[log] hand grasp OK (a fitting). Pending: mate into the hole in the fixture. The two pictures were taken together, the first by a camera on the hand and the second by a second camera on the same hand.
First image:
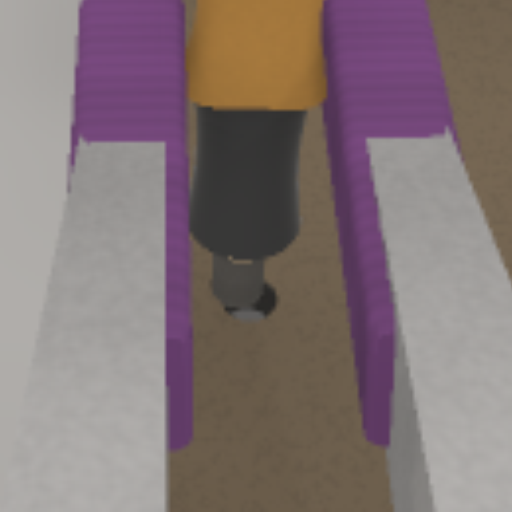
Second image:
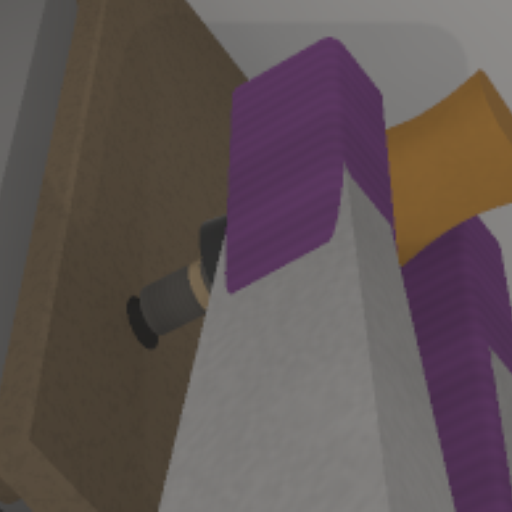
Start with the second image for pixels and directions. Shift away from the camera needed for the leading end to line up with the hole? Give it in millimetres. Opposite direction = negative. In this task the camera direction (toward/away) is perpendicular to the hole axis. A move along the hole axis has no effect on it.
+1.2
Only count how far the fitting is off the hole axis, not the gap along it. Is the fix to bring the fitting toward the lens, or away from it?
Away from the lens, 1.2 mm.
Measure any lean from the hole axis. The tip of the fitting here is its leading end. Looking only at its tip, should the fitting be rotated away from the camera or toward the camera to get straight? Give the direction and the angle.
Away from the camera, 2°
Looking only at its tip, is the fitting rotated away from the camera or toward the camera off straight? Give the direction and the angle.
Toward the camera, 2°
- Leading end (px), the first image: [236, 289]
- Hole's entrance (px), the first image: [248, 298]
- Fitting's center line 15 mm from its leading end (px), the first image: [248, 136]
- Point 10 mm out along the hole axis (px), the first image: [252, 201]
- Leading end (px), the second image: [152, 311]
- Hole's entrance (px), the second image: [142, 322]
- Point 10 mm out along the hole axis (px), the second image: [245, 269]
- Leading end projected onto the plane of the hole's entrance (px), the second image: [134, 320]
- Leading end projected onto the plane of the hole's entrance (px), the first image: [236, 305]
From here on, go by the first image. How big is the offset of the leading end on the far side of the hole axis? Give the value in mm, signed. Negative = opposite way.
-0.8
